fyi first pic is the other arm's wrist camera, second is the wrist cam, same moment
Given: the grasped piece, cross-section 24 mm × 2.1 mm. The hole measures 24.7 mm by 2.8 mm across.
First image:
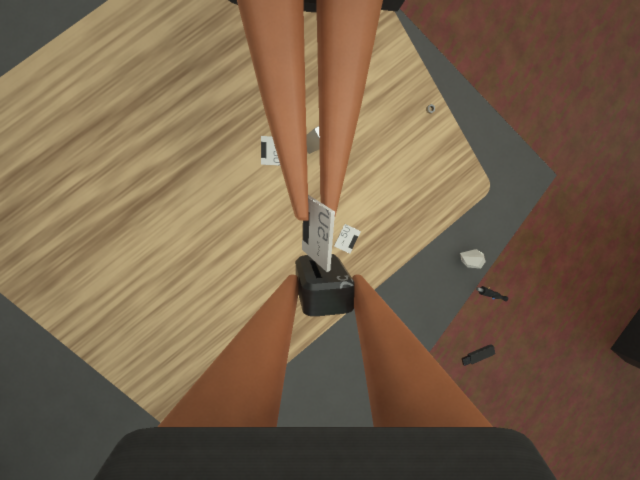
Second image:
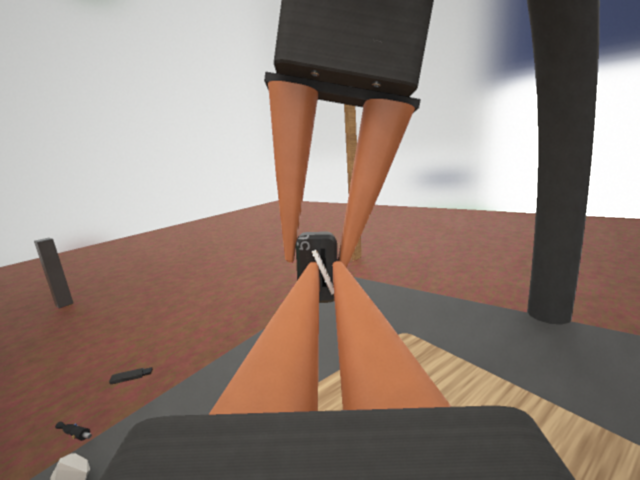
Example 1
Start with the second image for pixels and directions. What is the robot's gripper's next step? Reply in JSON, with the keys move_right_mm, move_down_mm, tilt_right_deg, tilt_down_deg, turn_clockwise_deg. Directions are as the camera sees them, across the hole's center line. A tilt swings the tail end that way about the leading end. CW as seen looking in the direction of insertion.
{"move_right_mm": 0.0, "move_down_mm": 0.4, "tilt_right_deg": 2, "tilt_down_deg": 12, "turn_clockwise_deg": 23}
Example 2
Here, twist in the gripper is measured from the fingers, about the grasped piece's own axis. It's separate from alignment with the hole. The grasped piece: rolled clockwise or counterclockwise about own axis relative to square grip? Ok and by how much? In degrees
counterclockwise, 23 degrees
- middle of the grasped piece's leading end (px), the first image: (315, 260)
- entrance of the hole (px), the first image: (315, 268)
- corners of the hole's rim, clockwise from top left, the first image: (309, 260), (314, 259), (322, 277), (316, 278)
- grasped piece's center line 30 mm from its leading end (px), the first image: (318, 206)
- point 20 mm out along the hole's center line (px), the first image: (314, 231)
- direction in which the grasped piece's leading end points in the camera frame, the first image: [-0.06, 0.87, 0.49]
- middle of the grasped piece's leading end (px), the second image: (323, 269)
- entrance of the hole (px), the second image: (323, 268)
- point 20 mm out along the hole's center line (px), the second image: (324, 277)
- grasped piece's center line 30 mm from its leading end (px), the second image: (323, 272)
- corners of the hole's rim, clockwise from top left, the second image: (320, 248), (325, 248), (326, 287), (322, 287)
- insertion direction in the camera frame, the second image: [-0.03, -0.16, 0.99]
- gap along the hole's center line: 4.7 mm
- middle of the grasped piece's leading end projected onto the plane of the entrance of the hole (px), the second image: (323, 267)
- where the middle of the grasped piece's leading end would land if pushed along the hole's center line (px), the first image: (315, 268)
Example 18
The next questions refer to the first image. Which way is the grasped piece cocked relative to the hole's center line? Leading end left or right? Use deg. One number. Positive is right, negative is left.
-3
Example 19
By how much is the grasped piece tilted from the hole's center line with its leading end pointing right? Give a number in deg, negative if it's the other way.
-3
